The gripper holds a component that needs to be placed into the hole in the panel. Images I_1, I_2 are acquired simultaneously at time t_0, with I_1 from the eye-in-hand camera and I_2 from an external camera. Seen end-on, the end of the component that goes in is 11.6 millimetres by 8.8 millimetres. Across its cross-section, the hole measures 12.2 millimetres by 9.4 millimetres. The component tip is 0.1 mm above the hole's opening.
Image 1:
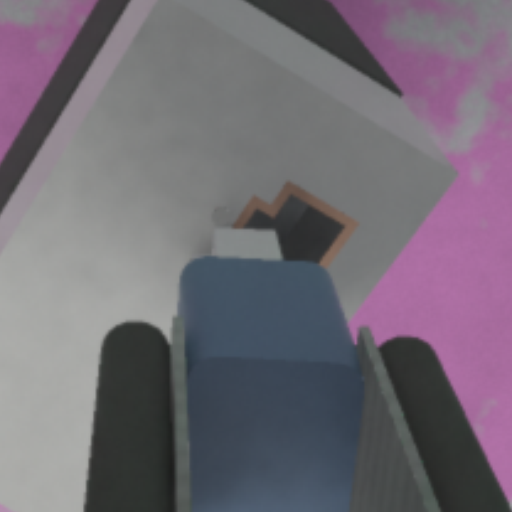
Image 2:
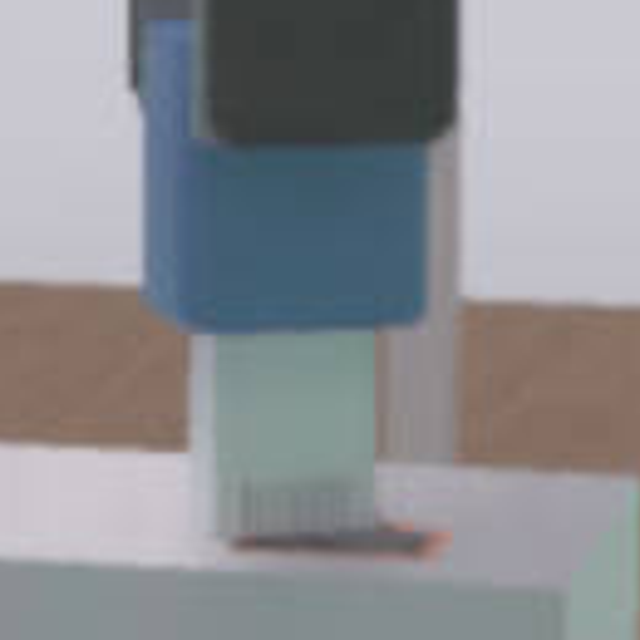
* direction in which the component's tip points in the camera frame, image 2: [-0.02, 0.99, 0.16]
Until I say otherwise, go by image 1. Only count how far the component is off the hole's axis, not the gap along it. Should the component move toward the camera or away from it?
toward
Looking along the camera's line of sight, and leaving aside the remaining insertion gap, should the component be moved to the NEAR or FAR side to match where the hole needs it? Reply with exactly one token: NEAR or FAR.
NEAR
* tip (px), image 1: (240, 277)
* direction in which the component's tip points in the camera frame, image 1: [0.02, -0.33, 0.94]
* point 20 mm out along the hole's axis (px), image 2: (345, 255)
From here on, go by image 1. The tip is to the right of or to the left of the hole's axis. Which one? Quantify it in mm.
left, 5.5 mm
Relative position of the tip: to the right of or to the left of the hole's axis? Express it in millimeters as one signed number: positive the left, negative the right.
5.5
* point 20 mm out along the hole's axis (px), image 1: (309, 338)
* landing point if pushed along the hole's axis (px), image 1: (239, 276)
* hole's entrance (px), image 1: (286, 254)
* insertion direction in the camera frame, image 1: [0.02, -0.33, 0.94]
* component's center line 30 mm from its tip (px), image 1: (263, 421)
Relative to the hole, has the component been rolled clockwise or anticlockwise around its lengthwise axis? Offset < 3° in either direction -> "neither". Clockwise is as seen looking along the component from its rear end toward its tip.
anticlockwise
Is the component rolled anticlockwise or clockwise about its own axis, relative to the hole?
anticlockwise
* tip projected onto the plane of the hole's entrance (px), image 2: (282, 528)
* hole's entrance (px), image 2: (342, 540)
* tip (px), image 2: (282, 526)
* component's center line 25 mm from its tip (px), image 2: (284, 172)
